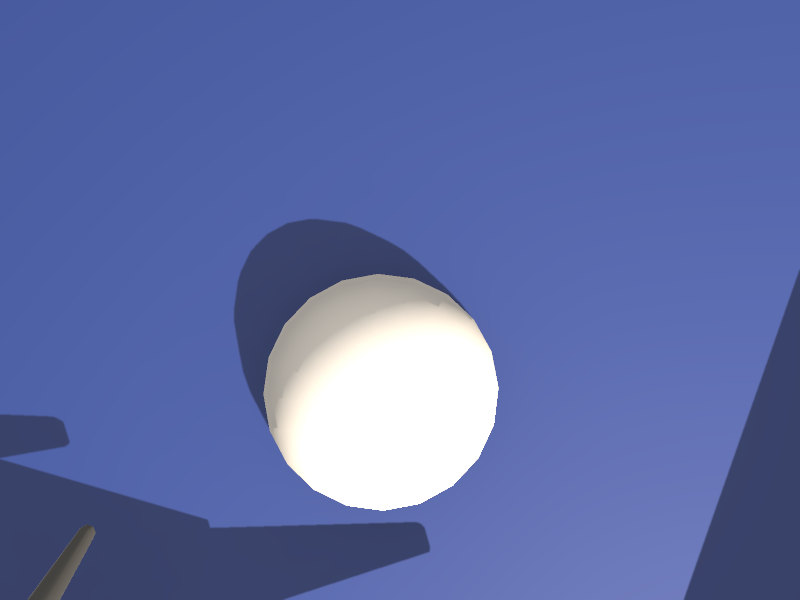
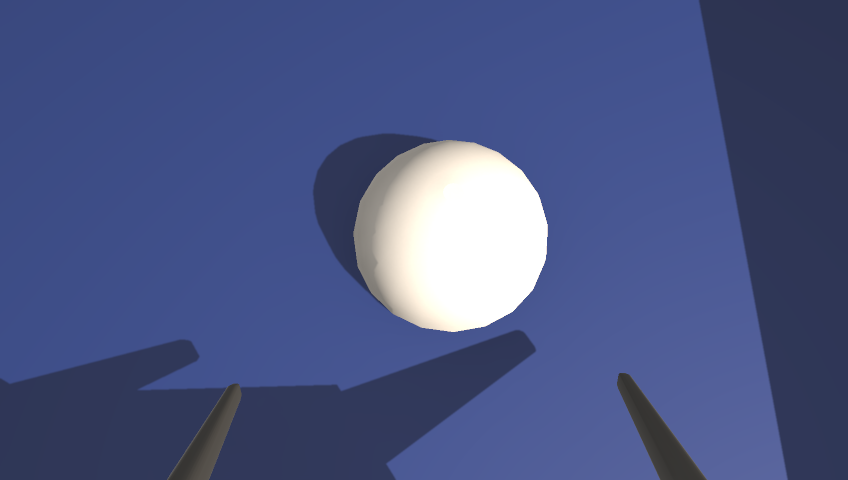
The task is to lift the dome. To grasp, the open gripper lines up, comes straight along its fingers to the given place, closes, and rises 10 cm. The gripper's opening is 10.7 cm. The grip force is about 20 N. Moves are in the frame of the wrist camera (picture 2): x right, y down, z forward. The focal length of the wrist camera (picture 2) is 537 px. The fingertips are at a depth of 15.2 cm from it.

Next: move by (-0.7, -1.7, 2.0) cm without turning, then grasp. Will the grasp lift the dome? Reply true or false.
false
